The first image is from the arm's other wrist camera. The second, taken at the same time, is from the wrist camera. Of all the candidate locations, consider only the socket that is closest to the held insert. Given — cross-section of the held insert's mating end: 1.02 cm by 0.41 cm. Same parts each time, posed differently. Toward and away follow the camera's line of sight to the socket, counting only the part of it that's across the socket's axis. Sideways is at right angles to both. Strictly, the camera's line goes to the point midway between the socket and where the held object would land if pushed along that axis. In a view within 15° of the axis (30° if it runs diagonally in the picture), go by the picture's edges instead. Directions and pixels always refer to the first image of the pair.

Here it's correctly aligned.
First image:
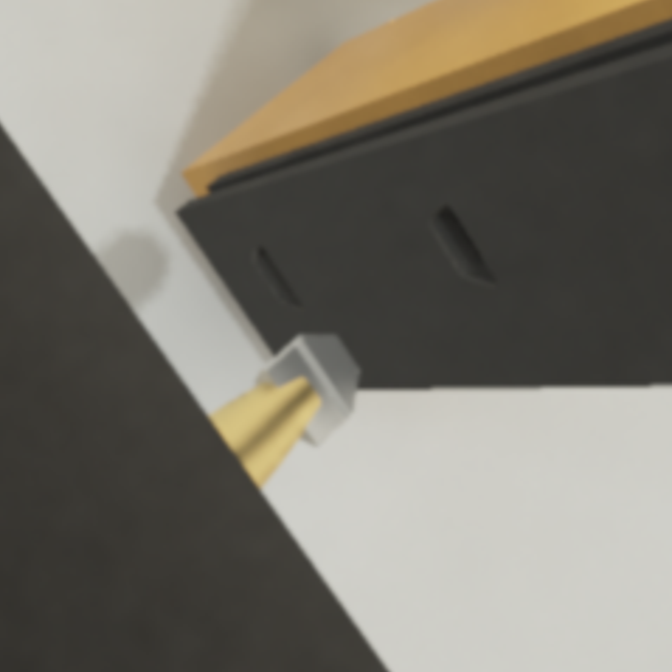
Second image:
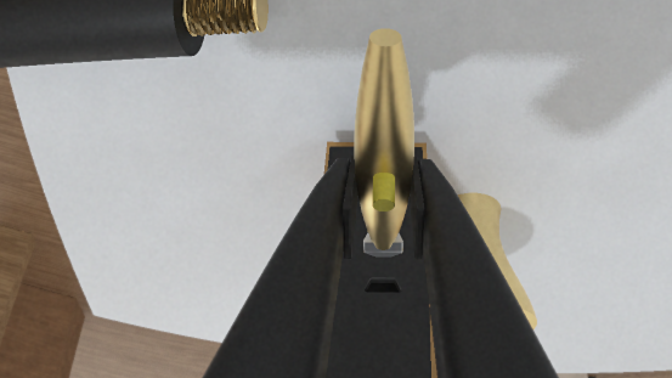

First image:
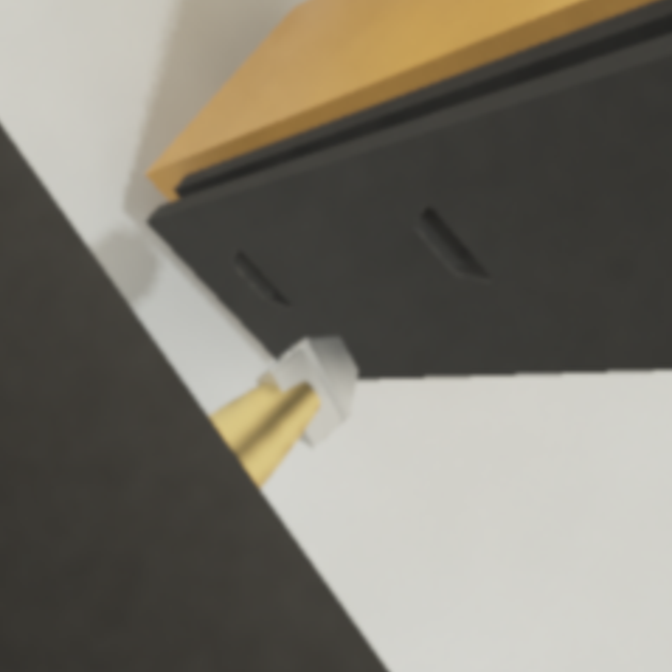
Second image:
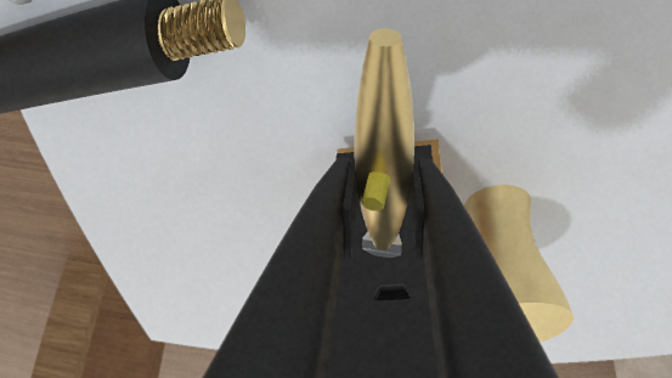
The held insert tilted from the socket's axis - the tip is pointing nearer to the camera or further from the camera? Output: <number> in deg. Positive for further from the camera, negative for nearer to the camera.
4
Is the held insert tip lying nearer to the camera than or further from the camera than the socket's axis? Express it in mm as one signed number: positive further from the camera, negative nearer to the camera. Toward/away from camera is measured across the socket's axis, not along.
4.4
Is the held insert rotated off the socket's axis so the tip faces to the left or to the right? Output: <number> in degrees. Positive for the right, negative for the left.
8
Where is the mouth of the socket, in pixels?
x=447, y=247
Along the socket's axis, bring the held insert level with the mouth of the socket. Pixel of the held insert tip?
x=421, y=253
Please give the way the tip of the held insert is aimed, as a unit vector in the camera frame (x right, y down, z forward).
[0.72, -0.62, 0.32]

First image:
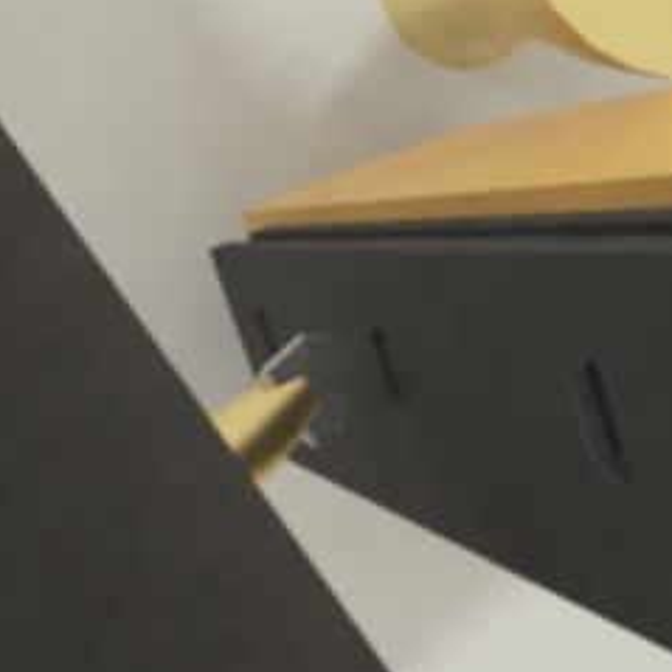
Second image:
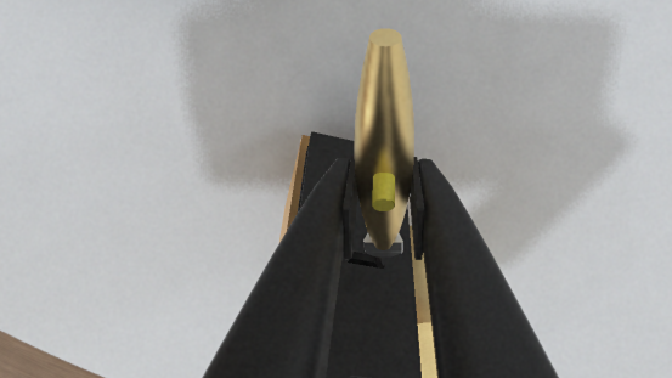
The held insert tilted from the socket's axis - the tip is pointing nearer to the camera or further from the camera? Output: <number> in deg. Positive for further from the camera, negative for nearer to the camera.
10
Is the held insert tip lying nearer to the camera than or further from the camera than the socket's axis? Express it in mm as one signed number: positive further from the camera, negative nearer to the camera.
-1.7
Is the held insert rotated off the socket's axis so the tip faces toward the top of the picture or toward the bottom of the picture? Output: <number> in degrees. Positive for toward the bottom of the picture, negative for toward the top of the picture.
-18
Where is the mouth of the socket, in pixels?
x=385, y=371
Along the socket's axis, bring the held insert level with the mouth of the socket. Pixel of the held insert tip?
x=377, y=338
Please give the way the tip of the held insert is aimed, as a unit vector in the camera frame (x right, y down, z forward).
[0.72, -0.62, 0.32]

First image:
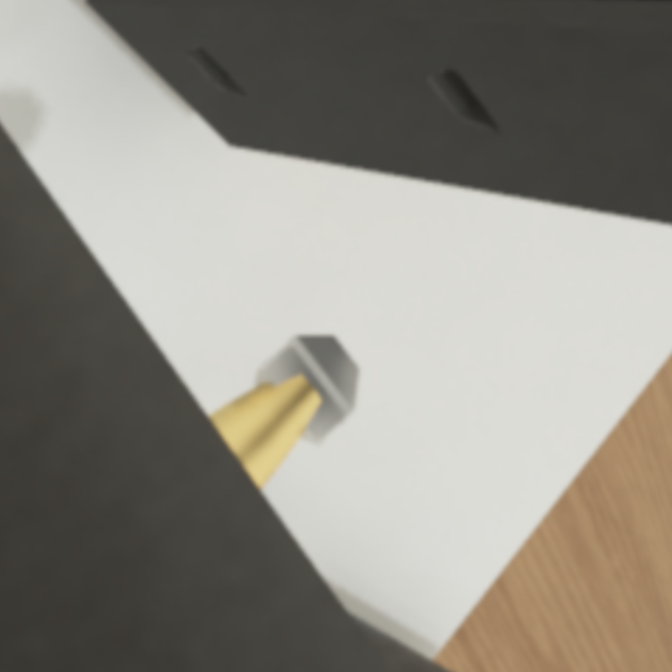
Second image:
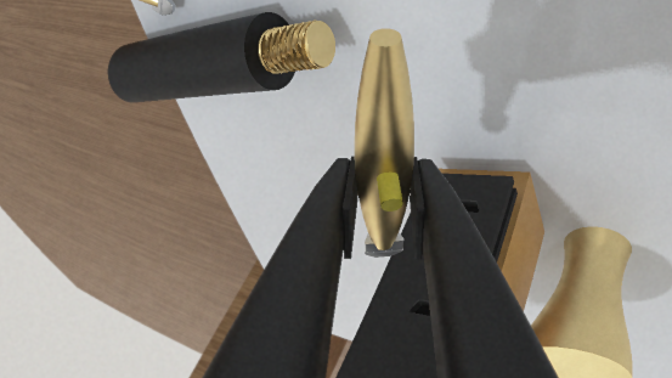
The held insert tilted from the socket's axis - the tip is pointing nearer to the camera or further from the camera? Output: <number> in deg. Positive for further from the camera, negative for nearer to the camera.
15
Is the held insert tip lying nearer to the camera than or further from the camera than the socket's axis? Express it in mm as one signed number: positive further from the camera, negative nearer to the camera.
2.7
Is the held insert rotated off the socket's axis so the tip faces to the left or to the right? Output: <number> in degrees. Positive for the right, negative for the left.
16
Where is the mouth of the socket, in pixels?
x=461, y=101
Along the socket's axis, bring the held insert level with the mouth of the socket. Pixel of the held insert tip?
x=477, y=121
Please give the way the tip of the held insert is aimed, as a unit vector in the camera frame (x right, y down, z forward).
[0.72, -0.62, 0.32]
